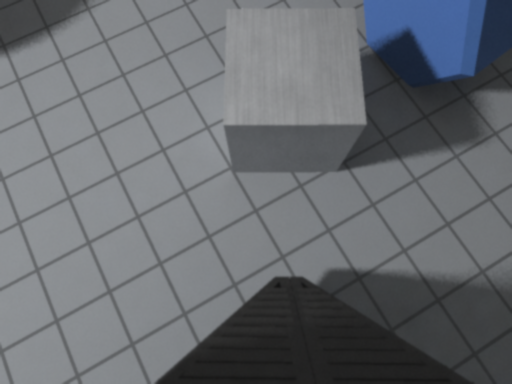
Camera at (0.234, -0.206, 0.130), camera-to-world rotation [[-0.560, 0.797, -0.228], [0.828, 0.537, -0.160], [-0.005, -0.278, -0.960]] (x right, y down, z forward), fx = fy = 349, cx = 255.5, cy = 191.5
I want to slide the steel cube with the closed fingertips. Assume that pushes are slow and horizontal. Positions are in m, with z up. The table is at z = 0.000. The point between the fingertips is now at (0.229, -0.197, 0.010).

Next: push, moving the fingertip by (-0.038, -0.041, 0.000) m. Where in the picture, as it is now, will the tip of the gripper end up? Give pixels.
(249, 143)

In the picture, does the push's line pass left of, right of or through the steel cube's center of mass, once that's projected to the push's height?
Left of it

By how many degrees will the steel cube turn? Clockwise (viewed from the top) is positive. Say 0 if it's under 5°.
18

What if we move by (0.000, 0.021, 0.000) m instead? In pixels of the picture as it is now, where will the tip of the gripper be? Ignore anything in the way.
(343, 334)
